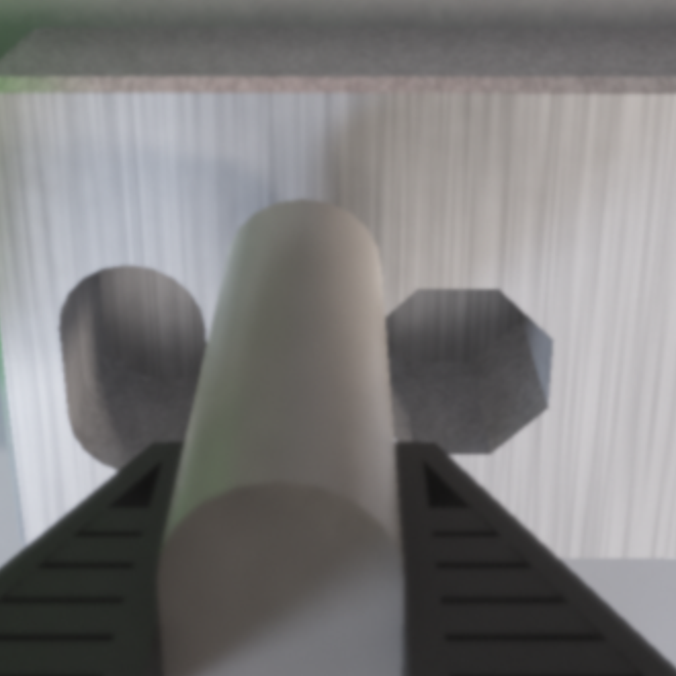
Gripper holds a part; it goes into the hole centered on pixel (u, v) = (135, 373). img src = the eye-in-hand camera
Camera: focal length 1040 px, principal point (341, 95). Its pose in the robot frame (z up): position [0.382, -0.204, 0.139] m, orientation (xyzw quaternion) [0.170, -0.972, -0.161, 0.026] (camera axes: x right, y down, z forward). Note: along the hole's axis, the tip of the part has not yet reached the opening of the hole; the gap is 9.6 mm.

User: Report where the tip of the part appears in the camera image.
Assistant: (304, 318)
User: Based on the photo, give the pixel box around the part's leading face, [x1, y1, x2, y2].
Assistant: [226, 200, 380, 427]
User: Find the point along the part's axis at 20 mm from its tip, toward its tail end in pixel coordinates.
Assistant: (296, 426)
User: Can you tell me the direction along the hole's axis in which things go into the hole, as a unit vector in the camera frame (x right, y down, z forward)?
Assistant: [0.00, -0.32, 0.95]
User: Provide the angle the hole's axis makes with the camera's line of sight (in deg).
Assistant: 35
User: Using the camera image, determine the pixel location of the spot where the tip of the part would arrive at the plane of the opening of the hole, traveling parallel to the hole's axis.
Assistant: (306, 278)
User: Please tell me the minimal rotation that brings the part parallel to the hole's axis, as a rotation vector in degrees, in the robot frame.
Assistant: [0, 0, 0]
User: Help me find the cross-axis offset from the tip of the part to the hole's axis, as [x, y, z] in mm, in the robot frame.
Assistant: [16.2, 20.6, 0.0]
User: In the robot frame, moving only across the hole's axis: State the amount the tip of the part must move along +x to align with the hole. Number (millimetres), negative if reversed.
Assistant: 16.2
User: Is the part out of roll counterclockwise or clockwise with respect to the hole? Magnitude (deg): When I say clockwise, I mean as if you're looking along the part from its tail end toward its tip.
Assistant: 0°
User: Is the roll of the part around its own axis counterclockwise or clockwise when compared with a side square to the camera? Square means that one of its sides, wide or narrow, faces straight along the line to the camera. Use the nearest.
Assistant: Counterclockwise
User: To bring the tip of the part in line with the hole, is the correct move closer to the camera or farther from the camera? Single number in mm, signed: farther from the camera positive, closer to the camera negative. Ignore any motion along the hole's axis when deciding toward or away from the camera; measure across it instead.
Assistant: 18.5
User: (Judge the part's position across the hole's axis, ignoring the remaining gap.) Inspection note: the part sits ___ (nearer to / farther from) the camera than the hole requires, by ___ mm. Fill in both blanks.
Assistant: Nearer to, 18.5 mm
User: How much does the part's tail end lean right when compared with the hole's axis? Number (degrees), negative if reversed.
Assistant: 0
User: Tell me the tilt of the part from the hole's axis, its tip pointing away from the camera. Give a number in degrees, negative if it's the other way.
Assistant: 0
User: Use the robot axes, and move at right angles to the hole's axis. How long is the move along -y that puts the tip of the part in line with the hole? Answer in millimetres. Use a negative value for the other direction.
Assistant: -20.6
